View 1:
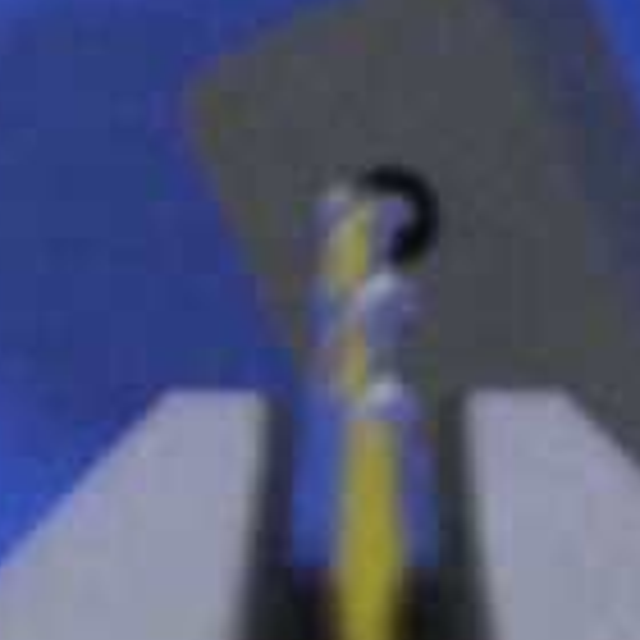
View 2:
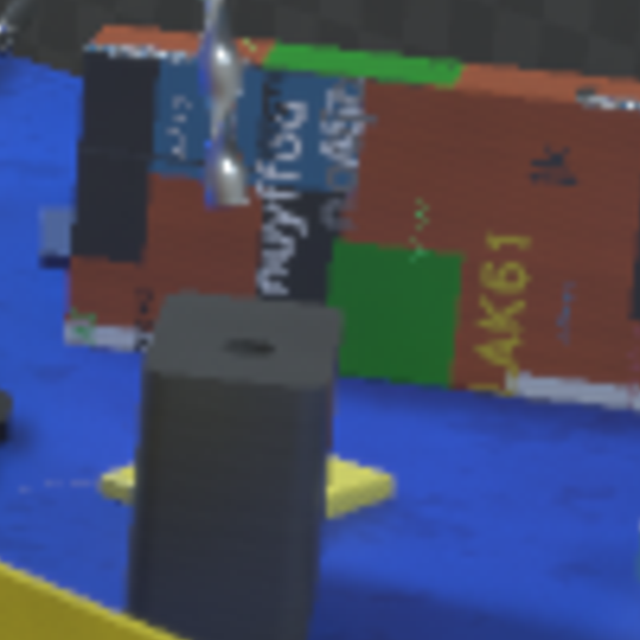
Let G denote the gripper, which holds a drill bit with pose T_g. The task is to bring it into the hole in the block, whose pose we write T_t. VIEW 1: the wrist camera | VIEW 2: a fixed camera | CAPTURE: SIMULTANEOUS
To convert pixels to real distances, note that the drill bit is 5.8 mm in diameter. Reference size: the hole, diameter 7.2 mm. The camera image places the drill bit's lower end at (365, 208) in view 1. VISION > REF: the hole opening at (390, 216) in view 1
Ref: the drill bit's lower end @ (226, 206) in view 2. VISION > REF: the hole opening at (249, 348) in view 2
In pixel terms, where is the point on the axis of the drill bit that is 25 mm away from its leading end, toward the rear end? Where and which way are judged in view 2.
(216, 12)
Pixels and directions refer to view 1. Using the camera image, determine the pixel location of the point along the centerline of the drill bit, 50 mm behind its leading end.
(365, 605)
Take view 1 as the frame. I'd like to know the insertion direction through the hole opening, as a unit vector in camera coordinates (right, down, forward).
[0.28, -0.25, 0.93]
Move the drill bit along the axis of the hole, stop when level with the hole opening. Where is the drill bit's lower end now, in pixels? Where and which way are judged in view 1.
(441, 179)
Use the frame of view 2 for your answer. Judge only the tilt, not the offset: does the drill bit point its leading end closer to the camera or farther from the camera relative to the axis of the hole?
Closer
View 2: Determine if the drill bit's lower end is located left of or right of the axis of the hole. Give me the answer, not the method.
Left
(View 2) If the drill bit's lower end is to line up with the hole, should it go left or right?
Right
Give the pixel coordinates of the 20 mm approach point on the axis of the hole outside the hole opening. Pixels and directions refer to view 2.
(261, 199)
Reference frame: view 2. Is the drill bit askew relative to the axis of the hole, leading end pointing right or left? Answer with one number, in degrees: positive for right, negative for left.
7.6
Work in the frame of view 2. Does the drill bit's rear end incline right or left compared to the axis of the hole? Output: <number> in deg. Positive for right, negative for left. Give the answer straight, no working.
-7.6
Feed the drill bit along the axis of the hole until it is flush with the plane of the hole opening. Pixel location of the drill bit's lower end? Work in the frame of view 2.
(214, 346)
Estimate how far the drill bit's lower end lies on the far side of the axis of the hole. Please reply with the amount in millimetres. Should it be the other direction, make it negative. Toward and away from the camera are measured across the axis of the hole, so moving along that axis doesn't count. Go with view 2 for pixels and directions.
-0.6
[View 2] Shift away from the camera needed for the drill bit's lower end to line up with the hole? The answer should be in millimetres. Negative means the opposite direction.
0.6
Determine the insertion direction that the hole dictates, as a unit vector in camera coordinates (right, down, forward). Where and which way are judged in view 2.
[-0.07, 0.96, 0.29]
